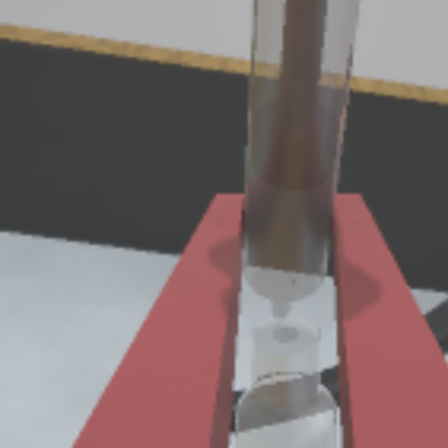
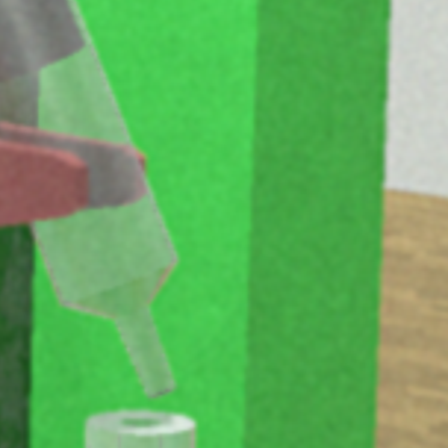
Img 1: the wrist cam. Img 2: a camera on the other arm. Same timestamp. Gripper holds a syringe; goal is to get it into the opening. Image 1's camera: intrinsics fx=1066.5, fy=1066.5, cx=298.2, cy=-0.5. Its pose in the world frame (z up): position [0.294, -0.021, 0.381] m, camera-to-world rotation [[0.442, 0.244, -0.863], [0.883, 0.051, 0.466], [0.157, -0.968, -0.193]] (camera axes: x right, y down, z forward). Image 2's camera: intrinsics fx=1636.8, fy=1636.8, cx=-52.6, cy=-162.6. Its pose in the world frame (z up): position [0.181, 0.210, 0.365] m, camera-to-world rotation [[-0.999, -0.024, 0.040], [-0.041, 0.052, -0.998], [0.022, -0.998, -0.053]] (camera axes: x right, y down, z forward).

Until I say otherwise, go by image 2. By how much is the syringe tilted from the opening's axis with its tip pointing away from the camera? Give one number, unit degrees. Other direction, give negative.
-5
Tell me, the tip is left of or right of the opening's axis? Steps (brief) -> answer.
Tip at (162, 393), opening at (140, 422)
Gap along the axis ≈ 2.8 mm
Pushed straight in, it lands at (162, 422)
Its miss has a component of 22.2 px right
Scale that way ≈ 10.45 px/mm
Offset = 22.2 / 10.45 = 2.1 mm
=> Right
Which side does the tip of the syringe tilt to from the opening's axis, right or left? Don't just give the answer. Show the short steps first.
Tip at (162, 393)
30 mm back along its center line: (49, 100)
If it were straight, that would be at (156, 79)
The difference has a component of 108.3 px left
At about 10.02 px/mm, that's 108.3 / 10.02 = 10.8 mm
Its rear end leans asin(10.8 / 30) = 21° that way, so its tip points right
=> Right
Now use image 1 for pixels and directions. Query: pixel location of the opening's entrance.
(285, 334)
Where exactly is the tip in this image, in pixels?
(280, 311)
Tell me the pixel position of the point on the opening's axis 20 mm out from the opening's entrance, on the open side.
(285, 215)
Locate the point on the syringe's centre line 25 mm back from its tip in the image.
(289, 202)
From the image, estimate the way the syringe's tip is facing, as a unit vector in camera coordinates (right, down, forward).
[-0.06, 0.78, 0.63]
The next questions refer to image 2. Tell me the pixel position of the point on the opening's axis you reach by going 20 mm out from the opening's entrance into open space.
(136, 210)
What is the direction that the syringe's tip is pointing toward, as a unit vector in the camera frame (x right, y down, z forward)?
[0.35, 0.90, -0.25]
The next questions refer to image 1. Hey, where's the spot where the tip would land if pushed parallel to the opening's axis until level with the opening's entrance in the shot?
(280, 326)
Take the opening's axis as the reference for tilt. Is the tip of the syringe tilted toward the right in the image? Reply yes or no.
no
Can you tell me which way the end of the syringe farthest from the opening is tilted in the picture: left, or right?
Right
